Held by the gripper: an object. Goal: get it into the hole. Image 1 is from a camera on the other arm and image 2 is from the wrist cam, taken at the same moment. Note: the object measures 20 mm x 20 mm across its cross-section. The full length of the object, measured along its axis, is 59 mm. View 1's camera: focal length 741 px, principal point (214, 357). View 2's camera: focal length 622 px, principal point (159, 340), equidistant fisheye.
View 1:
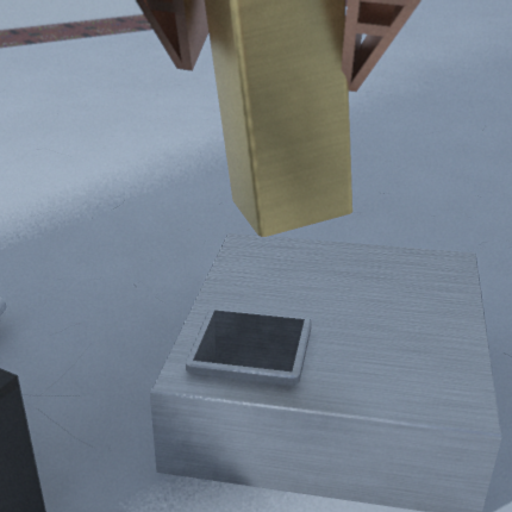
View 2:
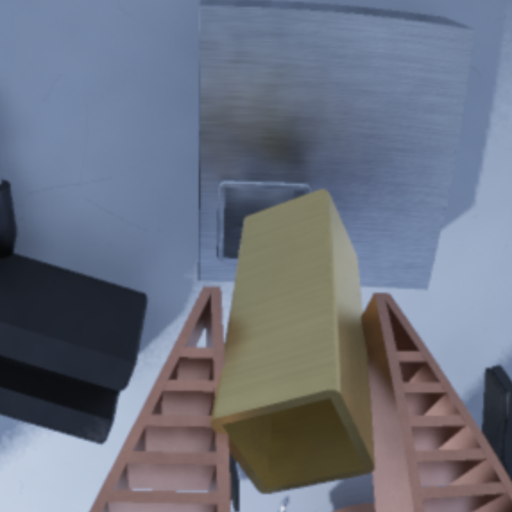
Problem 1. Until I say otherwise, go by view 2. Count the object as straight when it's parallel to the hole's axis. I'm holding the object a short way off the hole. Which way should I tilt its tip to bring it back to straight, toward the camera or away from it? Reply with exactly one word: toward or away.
away

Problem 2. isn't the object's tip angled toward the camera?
yes
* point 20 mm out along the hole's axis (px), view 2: (268, 261)

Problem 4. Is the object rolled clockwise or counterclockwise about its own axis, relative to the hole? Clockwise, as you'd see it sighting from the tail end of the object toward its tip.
counterclockwise

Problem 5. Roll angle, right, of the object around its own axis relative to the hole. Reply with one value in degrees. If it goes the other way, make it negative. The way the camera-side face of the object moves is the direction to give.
-28
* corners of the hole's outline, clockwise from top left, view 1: (214, 310), (304, 319), (292, 372), (192, 360)

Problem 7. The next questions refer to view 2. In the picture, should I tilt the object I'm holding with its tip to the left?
Yes

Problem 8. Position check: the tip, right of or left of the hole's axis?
right
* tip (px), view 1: (290, 205)
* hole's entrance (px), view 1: (250, 339)

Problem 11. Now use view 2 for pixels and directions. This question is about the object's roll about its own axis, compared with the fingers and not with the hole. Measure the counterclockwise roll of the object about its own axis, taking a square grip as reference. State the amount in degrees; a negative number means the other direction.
32

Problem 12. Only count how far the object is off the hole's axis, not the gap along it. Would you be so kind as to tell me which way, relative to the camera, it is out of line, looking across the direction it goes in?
Toward the camera
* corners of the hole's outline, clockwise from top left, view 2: (224, 187), (305, 190), (298, 260), (222, 258)
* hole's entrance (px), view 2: (263, 224)
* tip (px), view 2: (301, 239)
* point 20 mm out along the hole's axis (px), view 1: (251, 256)
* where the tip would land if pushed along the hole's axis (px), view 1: (285, 318)
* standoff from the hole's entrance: 27.6 mm
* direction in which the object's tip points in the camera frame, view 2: [0.19, -0.65, 0.73]
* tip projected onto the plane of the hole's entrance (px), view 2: (289, 191)
